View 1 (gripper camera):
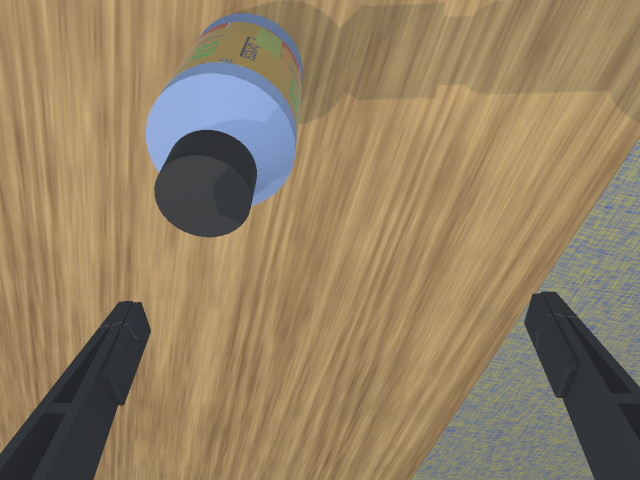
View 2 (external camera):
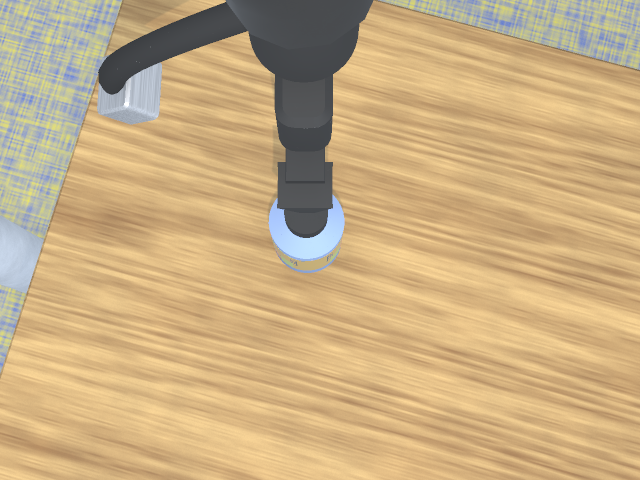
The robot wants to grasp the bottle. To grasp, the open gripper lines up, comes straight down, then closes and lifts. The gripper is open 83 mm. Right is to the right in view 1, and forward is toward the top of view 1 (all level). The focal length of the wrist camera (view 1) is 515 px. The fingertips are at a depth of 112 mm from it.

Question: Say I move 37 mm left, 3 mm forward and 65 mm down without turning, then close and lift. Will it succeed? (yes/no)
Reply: yes

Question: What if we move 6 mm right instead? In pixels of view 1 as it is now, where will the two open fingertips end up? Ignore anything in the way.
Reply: (172, 316) and (553, 307)

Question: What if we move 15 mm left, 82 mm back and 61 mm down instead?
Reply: (191, 352) and (393, 348)

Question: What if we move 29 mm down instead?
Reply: (177, 237) and (492, 229)

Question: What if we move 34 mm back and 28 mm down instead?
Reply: (194, 329) and (470, 323)
